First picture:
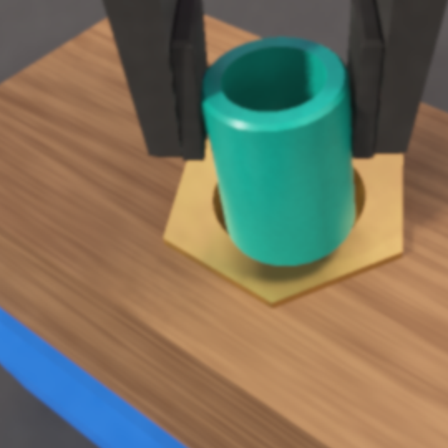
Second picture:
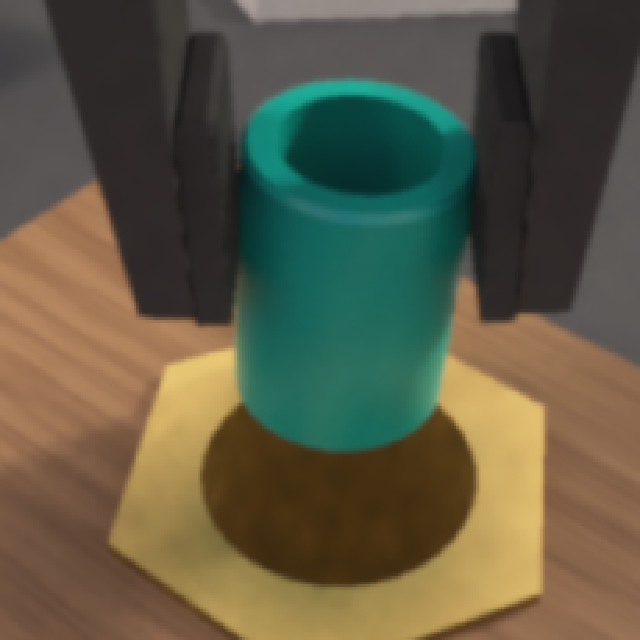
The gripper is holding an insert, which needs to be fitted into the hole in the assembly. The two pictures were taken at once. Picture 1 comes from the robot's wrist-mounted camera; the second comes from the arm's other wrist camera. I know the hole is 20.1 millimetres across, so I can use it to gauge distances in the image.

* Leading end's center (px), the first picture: [290, 214]
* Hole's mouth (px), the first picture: [289, 194]
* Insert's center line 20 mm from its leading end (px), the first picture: [274, 85]
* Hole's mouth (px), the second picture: [340, 470]
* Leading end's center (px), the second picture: [338, 370]
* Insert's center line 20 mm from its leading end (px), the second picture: [360, 156]
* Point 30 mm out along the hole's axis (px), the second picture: [354, 133]
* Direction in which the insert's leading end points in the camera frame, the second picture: [-0.11, 0.76, 0.64]
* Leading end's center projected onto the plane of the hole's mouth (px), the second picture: [337, 402]
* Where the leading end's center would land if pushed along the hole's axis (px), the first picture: [291, 233]
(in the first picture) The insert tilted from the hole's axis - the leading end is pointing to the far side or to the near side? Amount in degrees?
0°
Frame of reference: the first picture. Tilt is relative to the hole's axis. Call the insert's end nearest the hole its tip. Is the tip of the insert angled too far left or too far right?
Too far right
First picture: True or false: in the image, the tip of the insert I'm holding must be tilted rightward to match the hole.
False
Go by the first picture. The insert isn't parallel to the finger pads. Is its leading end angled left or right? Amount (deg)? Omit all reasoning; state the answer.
Right, 5°
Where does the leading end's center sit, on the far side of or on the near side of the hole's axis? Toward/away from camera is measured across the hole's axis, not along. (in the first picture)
Near side
